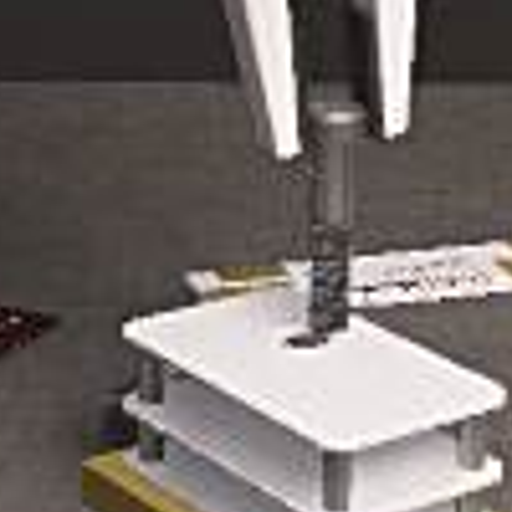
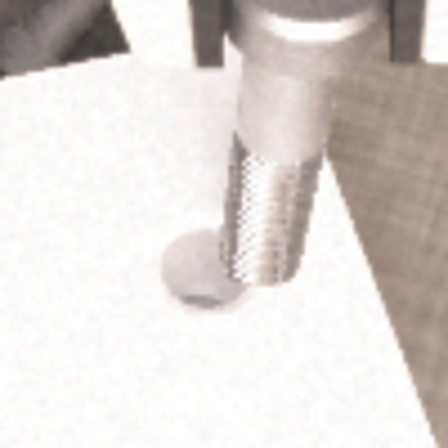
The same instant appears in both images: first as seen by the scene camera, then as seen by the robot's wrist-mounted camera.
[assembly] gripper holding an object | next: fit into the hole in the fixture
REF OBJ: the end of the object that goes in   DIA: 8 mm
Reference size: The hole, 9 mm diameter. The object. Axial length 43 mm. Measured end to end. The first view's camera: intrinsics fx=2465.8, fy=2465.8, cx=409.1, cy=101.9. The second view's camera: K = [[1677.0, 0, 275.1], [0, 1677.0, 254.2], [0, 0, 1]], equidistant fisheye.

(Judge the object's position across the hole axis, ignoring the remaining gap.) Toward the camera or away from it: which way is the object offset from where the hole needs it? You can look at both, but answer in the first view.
Away
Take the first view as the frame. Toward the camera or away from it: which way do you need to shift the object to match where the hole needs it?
Toward
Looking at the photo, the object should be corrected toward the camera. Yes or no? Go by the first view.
Yes
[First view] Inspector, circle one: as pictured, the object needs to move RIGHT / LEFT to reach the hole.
Left
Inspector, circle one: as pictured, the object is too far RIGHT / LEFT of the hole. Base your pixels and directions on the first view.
Right
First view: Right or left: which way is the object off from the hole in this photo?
It's off to the right.
